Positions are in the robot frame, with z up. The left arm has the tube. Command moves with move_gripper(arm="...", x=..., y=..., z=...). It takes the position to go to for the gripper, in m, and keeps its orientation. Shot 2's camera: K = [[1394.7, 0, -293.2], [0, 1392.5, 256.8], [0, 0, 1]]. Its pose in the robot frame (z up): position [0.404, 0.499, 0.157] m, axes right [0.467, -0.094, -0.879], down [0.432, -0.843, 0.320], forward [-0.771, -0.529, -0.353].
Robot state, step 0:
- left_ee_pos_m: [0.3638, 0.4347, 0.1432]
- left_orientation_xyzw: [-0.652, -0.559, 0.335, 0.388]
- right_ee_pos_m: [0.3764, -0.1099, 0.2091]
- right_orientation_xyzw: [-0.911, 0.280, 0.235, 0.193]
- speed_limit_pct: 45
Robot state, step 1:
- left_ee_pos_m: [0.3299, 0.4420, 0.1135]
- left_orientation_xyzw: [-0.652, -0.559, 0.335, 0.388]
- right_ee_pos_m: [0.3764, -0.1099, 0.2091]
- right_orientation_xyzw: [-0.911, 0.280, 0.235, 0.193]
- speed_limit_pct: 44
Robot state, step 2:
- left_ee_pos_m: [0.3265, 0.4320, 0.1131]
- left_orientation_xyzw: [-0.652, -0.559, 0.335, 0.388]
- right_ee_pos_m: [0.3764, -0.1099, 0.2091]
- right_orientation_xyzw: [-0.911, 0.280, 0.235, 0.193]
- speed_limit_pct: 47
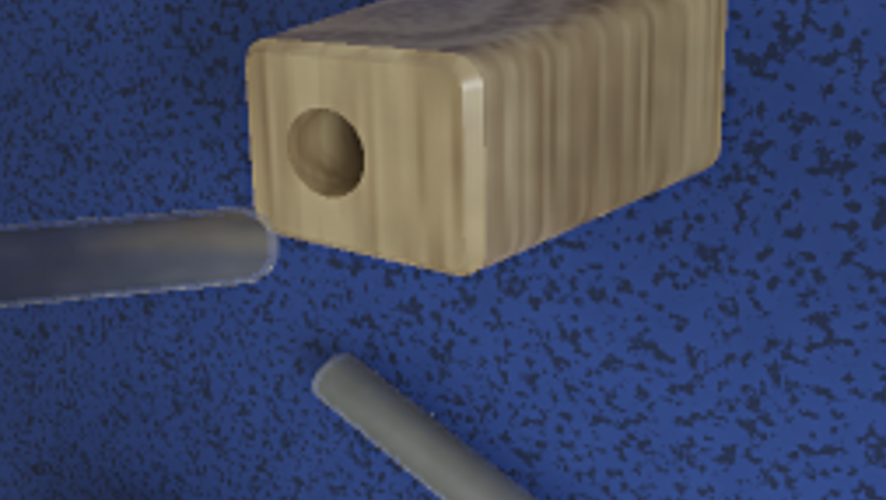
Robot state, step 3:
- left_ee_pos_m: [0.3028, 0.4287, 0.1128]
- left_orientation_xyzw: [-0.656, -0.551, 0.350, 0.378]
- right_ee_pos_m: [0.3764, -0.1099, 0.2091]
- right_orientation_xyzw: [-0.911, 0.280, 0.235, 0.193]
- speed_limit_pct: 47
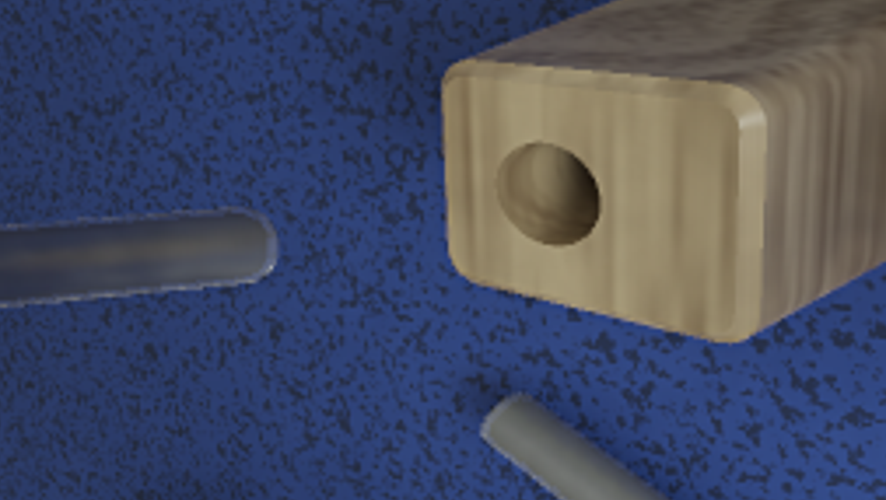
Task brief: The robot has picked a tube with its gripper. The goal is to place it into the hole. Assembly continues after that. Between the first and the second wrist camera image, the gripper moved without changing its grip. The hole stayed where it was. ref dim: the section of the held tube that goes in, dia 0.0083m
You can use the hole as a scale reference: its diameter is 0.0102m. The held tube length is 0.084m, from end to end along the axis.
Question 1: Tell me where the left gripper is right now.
[0.3028, 0.4287, 0.1128]
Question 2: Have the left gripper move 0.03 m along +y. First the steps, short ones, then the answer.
Now at [0.3028, 0.4287, 0.1128]
Move by [0.0000, 0.0300, 0.0000]
x: 0.3028 + 0.0000 = 0.3028
y: 0.4287 + 0.0300 = 0.4587
z: 0.1128 + 0.0000 = 0.1128
=> move_gripper(arm="left", x=0.3028, y=0.4587, z=0.1128)
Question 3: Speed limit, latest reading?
47%
